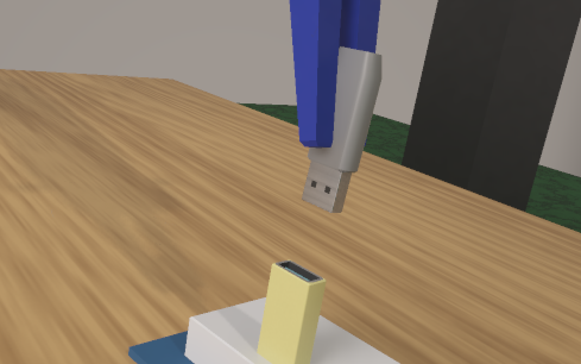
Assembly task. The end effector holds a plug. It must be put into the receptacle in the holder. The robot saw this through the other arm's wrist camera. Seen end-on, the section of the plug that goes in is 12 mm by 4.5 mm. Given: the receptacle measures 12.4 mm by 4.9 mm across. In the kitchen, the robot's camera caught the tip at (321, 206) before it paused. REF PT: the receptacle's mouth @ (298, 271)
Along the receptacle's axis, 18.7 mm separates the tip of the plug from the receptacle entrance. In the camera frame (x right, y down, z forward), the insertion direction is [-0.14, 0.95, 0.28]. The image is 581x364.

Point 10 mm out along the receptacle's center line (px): (304, 238)
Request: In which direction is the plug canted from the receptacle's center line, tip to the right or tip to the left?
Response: Left
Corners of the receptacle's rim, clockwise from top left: (277, 264), (289, 261), (320, 278), (308, 281)
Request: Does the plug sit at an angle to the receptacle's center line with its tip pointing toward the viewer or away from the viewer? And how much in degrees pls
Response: Toward, 4°
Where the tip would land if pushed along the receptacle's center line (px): (309, 266)
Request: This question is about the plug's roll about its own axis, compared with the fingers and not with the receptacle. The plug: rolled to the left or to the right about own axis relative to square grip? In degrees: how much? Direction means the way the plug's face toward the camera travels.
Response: 0°
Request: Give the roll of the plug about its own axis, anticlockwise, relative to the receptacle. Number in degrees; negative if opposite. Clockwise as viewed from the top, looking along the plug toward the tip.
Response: -1
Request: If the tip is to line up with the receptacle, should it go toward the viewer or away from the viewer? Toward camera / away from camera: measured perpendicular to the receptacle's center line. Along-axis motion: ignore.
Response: Toward
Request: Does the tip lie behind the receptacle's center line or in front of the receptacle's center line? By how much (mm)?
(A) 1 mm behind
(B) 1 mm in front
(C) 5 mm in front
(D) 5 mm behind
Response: D
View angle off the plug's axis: 77°
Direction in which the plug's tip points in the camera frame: [-0.21, 0.95, 0.22]
